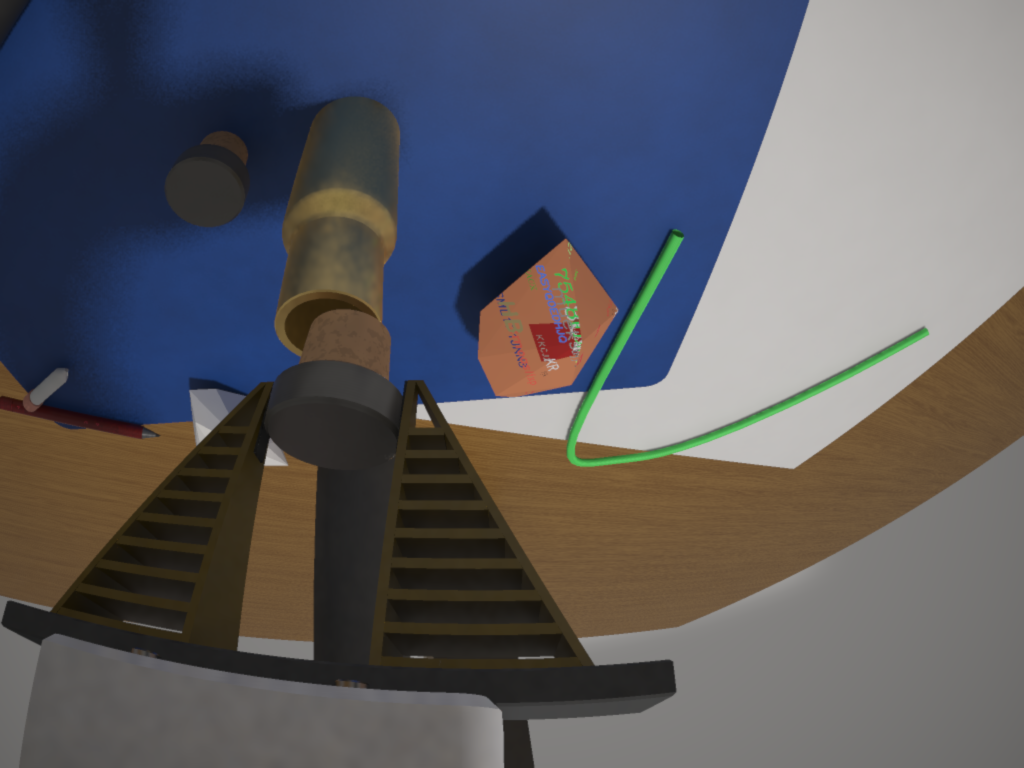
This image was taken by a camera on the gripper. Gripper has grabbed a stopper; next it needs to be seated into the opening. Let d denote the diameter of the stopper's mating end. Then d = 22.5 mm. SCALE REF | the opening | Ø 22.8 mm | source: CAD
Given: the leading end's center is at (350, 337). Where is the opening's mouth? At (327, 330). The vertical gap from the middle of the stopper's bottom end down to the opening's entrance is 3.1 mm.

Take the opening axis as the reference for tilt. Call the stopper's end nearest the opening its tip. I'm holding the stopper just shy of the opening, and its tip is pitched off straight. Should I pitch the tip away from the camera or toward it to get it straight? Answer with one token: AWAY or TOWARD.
AWAY

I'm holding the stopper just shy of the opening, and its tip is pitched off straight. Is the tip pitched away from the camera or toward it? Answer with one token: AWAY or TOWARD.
TOWARD

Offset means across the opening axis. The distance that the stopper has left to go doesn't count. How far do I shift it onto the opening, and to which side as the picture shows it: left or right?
6 mm to the left

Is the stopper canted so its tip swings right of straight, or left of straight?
Right

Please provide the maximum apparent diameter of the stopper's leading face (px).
82 px

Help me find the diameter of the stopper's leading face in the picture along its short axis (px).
52 px

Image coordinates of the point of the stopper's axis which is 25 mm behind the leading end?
(334, 422)

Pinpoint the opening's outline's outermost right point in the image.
(371, 333)

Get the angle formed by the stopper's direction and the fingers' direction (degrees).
4°

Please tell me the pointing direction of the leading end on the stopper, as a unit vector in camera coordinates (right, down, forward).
[-0.02, -0.82, 0.57]

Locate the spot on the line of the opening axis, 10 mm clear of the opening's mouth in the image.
(325, 360)

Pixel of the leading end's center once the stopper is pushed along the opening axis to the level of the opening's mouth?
(350, 328)
